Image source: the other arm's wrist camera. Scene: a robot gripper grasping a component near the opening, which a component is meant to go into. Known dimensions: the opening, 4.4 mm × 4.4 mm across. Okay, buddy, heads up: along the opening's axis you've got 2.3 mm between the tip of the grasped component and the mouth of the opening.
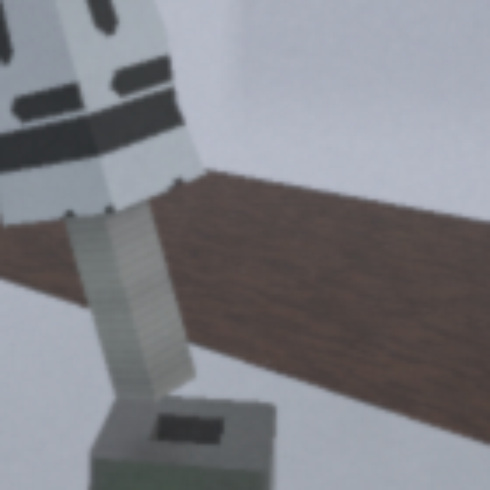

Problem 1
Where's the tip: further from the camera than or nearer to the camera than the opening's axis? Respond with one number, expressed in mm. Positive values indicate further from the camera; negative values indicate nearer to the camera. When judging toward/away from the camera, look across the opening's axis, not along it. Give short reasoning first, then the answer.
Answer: Tip at (156, 388), opening at (188, 428)
Gap along the axis ≈ 2.3 mm
Pushed straight in, it lands at (155, 423)
Its miss has a component of 4.2 px further from the camera
Scale that way ≈ 6.12 px/mm
Offset = 4.2 / 6.12 = 0.7 mm
=> 0.7
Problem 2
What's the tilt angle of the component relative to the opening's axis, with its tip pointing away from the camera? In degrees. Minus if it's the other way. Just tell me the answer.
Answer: -2
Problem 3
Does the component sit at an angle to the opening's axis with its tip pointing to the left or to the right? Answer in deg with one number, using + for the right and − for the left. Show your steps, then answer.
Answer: Tip at (156, 388)
20 mm back along its center line: (71, 89)
If it were straight, that would be at (163, 78)
The difference has a component of 92.6 px to the left
At about 15.88 px/mm, that's 92.6 / 15.88 = 5.8 mm
Its rear end leans asin(5.8 / 20) = 17° that way, so its tip points to the right
=> 17
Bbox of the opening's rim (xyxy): [149, 413, 225, 444]
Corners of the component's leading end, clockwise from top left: (115, 400), (156, 375), (197, 377), (156, 402)
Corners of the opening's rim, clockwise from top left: (158, 413), (225, 417), (219, 444), (149, 439)
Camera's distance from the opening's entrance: 7.5 cm
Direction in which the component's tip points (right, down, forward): [0.27, 0.96, 0.05]
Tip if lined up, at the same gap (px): (188, 393)
